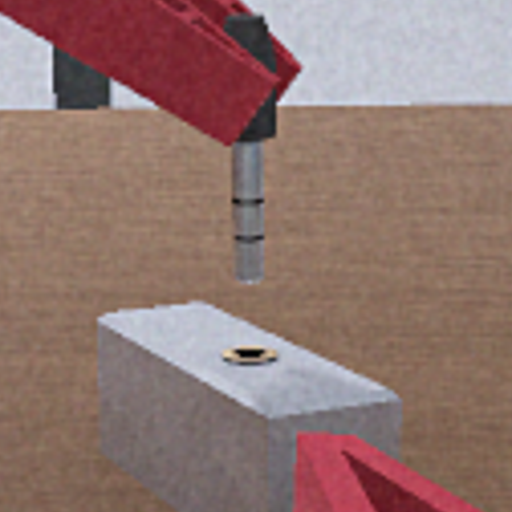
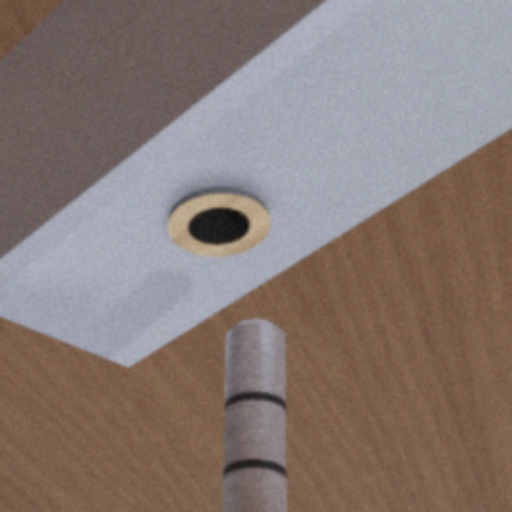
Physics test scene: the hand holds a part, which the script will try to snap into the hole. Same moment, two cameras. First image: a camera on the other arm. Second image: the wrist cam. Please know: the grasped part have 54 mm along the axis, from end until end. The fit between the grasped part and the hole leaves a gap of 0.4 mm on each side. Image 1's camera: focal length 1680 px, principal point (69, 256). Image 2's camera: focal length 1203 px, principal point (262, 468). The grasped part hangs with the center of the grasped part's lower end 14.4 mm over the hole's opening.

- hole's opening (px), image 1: (249, 353)
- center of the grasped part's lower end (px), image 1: (249, 280)
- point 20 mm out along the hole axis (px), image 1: (248, 256)
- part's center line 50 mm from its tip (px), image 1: (245, 34)
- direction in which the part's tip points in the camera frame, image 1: [0.04, 0.96, 0.27]
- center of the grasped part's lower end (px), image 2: (256, 329)
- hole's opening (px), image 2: (219, 226)
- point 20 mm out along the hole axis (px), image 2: (230, 381)
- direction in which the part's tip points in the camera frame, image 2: [0.01, -0.92, 0.40]
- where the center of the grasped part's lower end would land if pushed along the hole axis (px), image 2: (246, 219)
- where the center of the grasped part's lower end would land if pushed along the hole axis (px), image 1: (250, 349)

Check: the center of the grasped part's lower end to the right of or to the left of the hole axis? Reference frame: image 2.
right

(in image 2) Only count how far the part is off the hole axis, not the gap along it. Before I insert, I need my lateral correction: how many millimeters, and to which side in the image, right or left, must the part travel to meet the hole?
3.1 mm, left

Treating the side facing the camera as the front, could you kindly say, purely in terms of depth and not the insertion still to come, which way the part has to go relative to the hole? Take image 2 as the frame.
Toward the back

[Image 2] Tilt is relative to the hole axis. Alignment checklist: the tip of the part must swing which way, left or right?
left

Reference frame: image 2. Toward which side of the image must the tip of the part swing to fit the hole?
Left

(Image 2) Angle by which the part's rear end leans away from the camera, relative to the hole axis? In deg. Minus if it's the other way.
1

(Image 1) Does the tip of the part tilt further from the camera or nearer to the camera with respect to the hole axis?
further

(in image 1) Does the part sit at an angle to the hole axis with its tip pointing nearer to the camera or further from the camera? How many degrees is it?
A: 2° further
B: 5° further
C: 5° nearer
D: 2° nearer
B
